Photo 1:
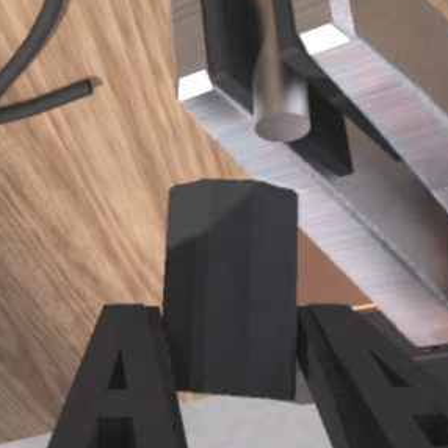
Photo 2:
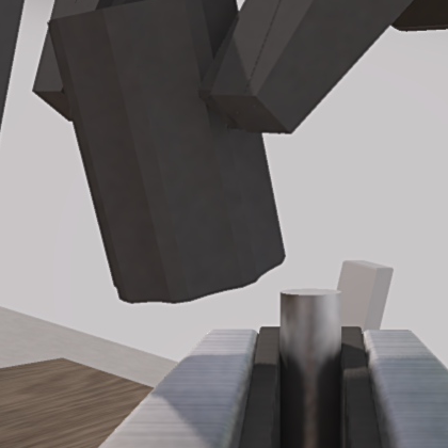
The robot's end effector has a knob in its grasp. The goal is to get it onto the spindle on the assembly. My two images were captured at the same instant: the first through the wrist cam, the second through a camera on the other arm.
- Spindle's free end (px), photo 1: (282, 127)
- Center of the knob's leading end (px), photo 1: (232, 193)
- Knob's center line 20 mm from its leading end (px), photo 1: (226, 369)
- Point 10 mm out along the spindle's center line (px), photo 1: (287, 210)
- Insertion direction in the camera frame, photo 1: [0.07, -0.86, 0.51]
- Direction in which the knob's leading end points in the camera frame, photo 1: [0.08, -0.96, 0.26]
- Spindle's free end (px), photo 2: (310, 291)
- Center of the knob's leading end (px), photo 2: (200, 274)
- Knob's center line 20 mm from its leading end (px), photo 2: (147, 39)
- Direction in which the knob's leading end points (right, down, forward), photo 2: [0.18, 0.94, 0.29]
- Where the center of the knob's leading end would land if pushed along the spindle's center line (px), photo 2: (200, 299)
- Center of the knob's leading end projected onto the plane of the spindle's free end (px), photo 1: (232, 177)
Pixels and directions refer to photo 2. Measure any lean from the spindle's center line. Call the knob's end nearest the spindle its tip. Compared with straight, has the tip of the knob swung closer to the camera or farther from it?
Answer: farther
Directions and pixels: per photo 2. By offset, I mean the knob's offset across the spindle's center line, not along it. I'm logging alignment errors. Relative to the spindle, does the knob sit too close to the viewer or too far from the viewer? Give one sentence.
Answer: It sits too close to the viewer.
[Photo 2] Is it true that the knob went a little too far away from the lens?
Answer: No
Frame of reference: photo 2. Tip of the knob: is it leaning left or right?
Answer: Right.
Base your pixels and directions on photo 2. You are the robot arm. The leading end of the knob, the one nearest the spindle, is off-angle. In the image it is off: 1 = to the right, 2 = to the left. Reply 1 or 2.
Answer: 1
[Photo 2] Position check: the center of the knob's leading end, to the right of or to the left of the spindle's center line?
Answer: Left
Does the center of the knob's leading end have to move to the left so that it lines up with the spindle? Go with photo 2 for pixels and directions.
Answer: No
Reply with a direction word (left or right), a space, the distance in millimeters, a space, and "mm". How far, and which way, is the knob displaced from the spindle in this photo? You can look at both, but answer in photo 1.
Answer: left 5.7 mm
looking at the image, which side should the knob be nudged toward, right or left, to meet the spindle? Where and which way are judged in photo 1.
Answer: right
